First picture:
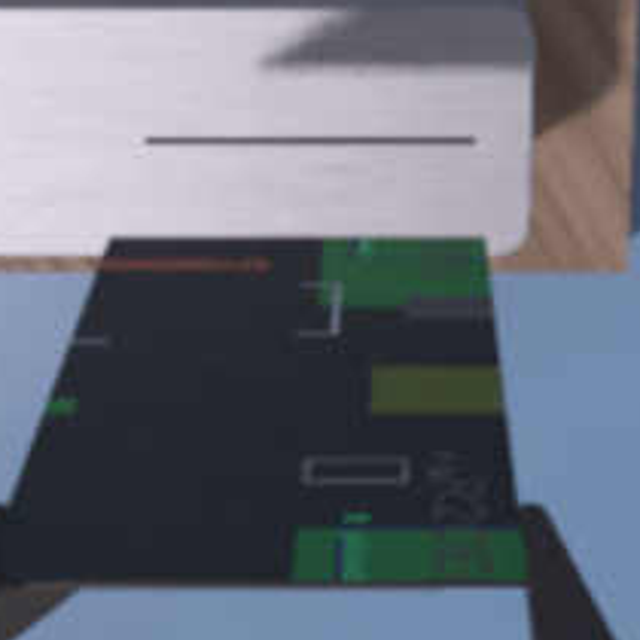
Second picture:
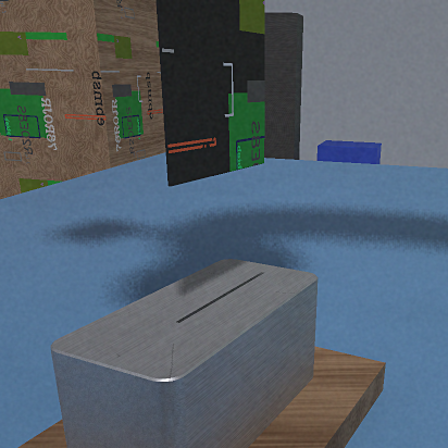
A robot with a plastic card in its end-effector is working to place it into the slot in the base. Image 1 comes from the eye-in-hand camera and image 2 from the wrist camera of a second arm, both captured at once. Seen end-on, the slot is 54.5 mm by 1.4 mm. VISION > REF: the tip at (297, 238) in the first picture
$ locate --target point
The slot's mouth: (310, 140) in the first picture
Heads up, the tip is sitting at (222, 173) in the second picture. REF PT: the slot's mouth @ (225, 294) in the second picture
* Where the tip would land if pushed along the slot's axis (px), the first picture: (310, 140)
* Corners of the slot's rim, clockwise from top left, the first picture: (150, 136), (469, 136), (469, 144), (150, 144)
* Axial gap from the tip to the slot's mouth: 40.6 mm
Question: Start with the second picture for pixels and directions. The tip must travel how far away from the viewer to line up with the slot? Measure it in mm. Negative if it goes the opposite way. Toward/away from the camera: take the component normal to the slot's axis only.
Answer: -0.1
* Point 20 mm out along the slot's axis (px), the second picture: (224, 237)
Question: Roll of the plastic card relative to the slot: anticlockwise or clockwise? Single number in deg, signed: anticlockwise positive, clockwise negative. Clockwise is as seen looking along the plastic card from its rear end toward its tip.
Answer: 0
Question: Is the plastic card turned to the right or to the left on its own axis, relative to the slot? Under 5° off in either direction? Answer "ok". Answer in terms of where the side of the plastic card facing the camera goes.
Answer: ok
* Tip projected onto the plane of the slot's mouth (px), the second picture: (225, 294)
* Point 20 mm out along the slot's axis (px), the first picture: (304, 185)
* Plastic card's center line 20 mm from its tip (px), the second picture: (220, 105)
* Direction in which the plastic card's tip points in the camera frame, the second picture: [-0.02, 0.91, 0.41]
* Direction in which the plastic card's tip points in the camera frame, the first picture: [0.00, -0.27, 0.96]
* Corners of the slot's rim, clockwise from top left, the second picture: (177, 320), (260, 272), (263, 273), (181, 321)
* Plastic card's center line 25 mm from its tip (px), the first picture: (287, 314)
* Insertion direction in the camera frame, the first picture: [0.00, -0.27, 0.96]
